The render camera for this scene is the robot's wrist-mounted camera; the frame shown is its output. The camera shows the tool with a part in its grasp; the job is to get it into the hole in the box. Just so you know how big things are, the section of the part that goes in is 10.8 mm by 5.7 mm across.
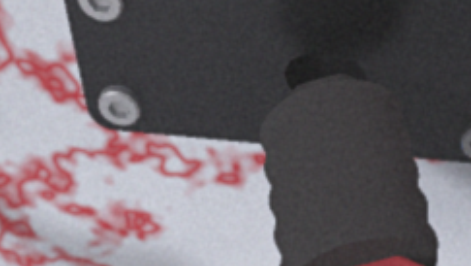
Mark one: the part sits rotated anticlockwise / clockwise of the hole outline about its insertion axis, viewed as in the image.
anticlockwise
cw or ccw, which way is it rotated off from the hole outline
ccw
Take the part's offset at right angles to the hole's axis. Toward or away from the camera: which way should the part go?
Away from the camera
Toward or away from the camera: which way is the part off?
Toward the camera
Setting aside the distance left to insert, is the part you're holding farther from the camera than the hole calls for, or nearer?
Nearer
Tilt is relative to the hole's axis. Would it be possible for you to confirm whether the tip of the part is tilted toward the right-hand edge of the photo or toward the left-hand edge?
It is tilted toward the left-hand edge.
